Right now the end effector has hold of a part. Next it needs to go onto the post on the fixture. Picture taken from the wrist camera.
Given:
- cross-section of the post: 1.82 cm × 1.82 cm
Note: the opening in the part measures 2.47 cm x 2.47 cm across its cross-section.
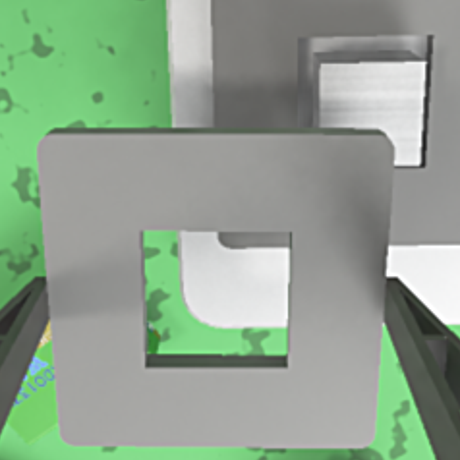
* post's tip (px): (371, 115)
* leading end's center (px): (216, 289)
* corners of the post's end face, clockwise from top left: (320, 64), (425, 61), (419, 165), (318, 167)
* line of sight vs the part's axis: 21°
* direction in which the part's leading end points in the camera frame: [0.01, -0.38, 0.93]
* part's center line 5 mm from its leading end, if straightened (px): (216, 300)
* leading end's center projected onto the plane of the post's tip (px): (219, 260)
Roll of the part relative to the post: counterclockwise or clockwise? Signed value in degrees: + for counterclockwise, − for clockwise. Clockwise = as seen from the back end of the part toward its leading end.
-1
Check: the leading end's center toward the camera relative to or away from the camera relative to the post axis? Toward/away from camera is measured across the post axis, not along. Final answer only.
away
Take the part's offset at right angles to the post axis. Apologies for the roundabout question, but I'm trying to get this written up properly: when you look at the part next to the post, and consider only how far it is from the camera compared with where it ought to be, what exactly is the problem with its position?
It's too far from the camera
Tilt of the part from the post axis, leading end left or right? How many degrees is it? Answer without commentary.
0°
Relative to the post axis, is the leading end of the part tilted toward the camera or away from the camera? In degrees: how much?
0°
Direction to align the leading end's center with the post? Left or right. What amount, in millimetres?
right, 32.1 mm
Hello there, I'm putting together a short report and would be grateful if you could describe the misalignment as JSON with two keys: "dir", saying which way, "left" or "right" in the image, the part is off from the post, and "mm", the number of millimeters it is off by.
{"dir": "left", "mm": 32.1}
